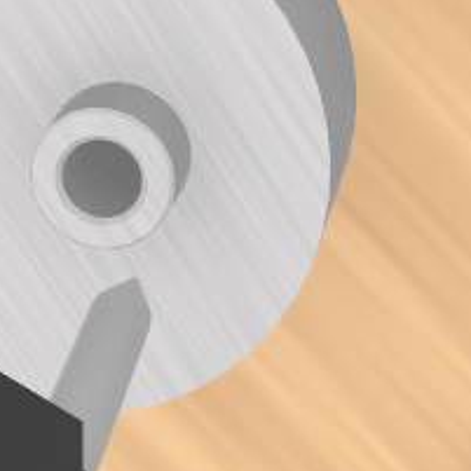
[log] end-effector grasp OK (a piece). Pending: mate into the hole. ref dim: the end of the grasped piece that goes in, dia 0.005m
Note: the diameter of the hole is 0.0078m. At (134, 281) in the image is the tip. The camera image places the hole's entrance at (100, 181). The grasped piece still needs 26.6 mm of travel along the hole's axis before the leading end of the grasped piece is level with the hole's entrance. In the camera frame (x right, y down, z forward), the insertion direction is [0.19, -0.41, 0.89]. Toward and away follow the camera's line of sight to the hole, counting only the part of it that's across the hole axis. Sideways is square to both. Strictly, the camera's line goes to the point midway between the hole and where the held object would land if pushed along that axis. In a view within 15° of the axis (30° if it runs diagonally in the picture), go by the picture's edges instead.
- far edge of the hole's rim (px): (81, 213)
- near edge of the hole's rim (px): (120, 148)
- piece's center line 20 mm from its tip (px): (93, 382)
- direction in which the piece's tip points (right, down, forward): [0.13, -0.41, 0.90]
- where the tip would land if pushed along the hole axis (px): (192, 177)
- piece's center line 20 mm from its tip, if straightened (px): (78, 382)
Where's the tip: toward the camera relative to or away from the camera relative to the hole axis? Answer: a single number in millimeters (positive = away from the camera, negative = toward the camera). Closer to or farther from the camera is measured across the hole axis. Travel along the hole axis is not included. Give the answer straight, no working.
-5.2
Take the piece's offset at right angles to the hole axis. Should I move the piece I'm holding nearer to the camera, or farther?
I should move it farther.
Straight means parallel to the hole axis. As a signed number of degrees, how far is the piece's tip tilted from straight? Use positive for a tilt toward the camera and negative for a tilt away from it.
-2°
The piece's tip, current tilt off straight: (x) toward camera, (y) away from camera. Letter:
y
